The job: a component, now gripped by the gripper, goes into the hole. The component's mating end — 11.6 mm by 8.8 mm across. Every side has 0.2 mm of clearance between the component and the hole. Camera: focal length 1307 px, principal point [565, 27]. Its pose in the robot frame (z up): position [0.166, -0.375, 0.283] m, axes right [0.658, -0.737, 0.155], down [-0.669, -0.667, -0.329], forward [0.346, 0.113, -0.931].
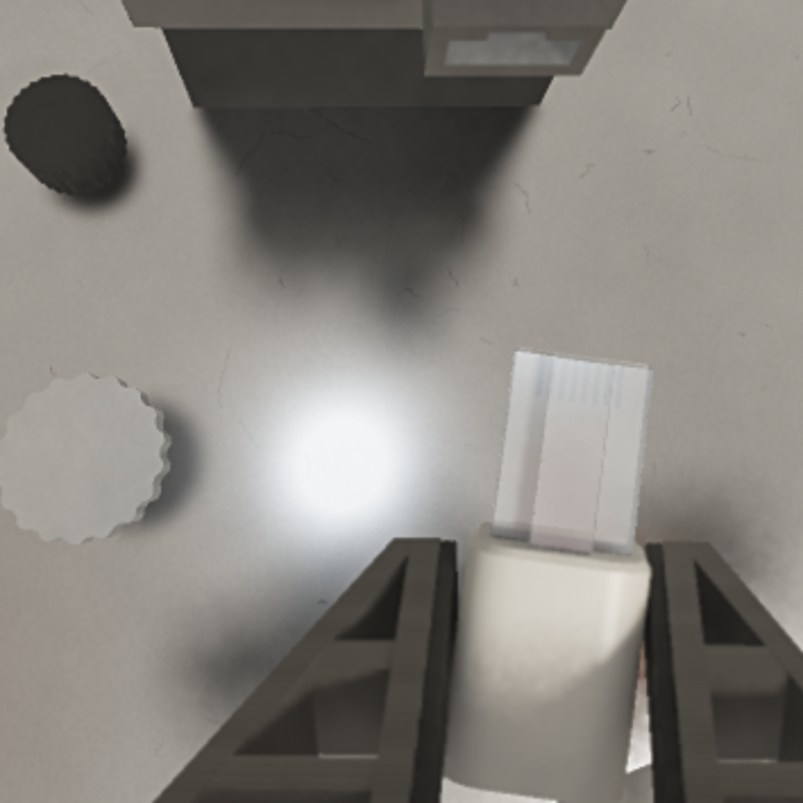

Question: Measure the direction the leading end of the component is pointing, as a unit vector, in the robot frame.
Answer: [0.81, 0.57, 0.14]
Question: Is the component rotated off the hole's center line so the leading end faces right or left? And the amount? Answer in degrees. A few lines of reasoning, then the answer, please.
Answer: Leading end at [583, 356]
30 mm back along its center line: [535, 737]
If it were straight, that would be at [604, 750]
The difference has a component of 68.1 px left
At about 12.6 px/mm, that's 68.1 / 12.6 = 5.4 mm
Its back end leans asin(5.4 / 30) = 10° that way, so its leading end points right
=> 10° right
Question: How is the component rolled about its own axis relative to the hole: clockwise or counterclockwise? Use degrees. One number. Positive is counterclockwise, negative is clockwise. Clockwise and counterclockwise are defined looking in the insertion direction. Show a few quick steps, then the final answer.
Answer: Across its leading end, its midline runs from [516, 347] to [651, 365]
Matched to the hole, that would run from [517, 347] to [649, 365]
So it's rolled about 9° counterclockwise
=> 9
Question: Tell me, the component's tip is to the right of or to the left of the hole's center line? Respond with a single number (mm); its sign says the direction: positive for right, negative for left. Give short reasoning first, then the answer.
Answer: Leading end at [583, 356], hole at [511, 52]
Gap along the axis ≈ 27.6 mm
Pushed straight in, it lands at [567, 49]
Its miss has a component of 56.1 px right
Scale that way ≈ 10.82 px/mm
Offset = 56.1 / 10.82 = 5.2 mm
=> 5.2
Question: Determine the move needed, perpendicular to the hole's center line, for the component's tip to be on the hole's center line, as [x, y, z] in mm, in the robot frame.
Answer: [-3.6, 3.6, -0.8]
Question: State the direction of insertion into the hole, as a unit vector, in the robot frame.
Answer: [0.71, 0.70, 0.00]
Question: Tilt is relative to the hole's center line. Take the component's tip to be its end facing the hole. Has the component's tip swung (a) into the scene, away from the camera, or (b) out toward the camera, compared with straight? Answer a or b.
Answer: b
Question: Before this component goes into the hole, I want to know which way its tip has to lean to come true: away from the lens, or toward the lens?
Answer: Away from the lens
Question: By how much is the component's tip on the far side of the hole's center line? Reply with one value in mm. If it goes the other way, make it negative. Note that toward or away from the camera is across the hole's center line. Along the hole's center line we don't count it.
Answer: -0.1
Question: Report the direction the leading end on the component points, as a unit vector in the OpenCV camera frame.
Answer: [0.13, -0.97, 0.22]
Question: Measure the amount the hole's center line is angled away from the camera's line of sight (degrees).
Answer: 72
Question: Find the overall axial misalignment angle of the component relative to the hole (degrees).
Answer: 12
